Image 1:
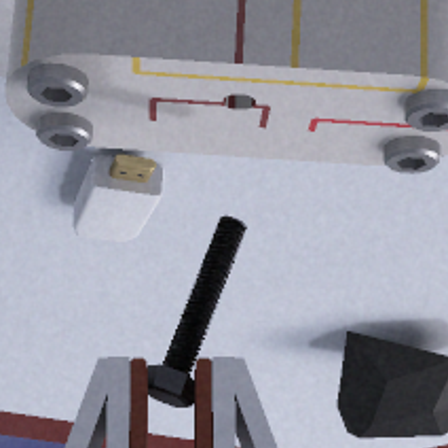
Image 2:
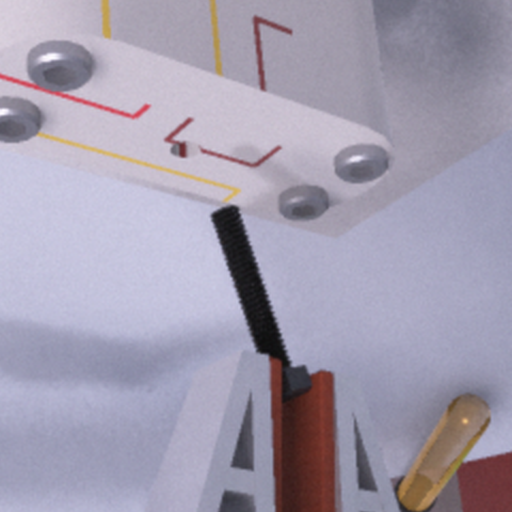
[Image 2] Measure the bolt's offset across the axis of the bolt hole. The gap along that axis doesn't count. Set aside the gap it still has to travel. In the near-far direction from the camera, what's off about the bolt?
It's too near the camera.
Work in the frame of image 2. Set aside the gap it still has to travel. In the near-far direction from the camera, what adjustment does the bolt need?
Move it farther from the camera.
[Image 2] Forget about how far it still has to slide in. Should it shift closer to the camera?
No
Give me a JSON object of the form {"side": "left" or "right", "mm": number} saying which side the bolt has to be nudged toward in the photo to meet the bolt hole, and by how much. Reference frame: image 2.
{"side": "left", "mm": 3.3}
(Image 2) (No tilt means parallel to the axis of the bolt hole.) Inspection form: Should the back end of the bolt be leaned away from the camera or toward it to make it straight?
The back end should be leaned 11° toward the camera.
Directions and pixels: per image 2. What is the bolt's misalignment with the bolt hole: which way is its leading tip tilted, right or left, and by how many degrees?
Left, 13 degrees
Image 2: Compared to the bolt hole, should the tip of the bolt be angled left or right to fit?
Right.
